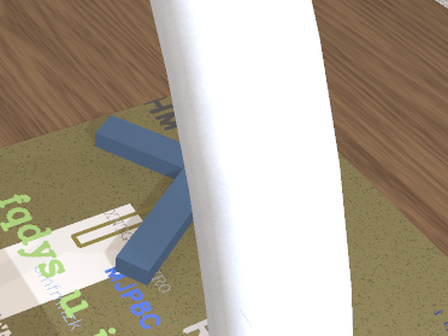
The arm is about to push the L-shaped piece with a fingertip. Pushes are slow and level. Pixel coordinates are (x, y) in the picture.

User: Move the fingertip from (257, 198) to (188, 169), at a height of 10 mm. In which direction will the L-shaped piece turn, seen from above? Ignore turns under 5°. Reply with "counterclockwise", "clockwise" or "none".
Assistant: counterclockwise

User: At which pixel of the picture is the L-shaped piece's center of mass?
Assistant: (163, 187)

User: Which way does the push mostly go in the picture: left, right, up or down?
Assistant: left
